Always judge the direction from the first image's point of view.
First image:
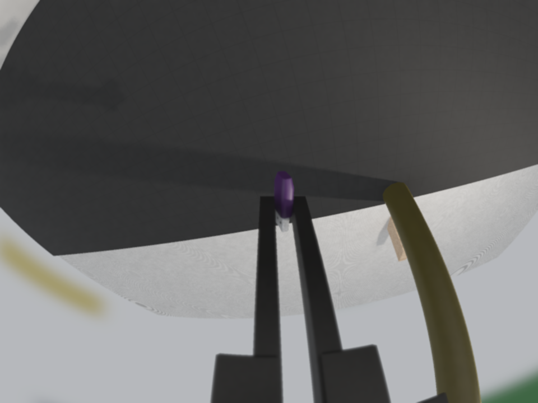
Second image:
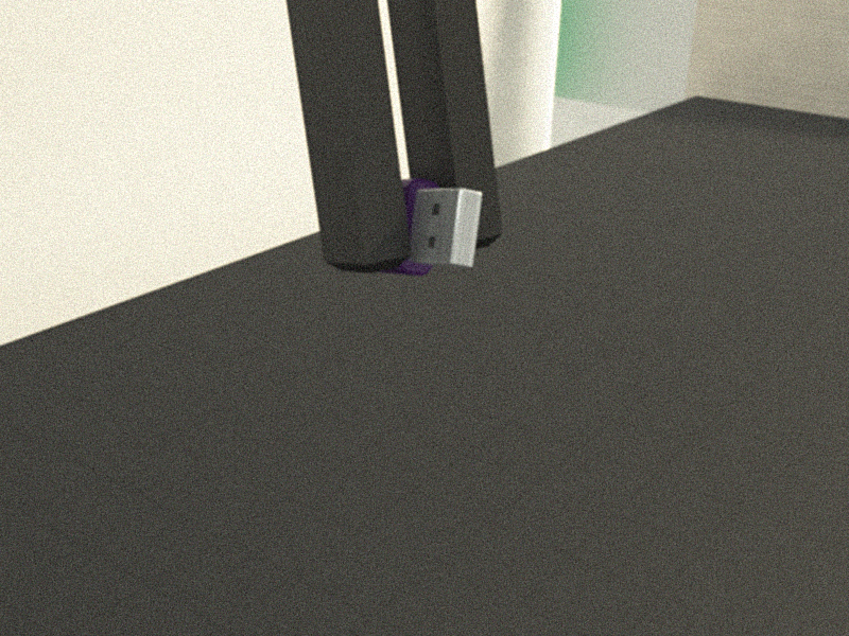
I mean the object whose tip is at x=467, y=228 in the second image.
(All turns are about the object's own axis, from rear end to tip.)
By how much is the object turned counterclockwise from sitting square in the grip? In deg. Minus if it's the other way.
18.4
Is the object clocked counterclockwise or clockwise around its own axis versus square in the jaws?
Counterclockwise
